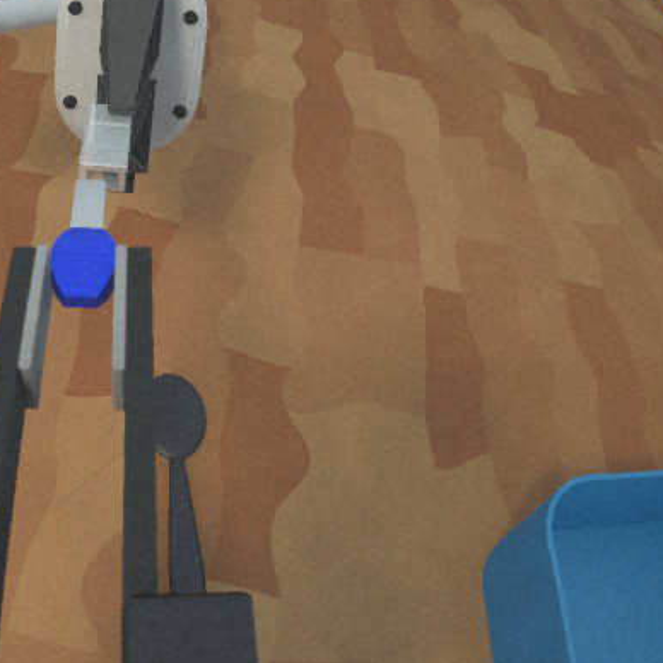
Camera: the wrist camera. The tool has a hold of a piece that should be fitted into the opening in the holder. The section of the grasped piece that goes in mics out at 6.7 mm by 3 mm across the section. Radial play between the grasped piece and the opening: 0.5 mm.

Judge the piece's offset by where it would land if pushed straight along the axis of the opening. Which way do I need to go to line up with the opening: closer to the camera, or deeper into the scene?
Deeper into the scene.
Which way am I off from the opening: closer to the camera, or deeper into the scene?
Closer to the camera.
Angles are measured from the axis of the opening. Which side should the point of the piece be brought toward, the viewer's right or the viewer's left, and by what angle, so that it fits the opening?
The viewer's right, 2°
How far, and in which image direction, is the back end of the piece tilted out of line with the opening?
2° to the right
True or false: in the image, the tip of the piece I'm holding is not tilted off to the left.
False
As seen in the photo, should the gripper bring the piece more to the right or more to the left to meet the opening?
It should bring it more to the right.
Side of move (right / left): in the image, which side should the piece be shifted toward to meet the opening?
Right
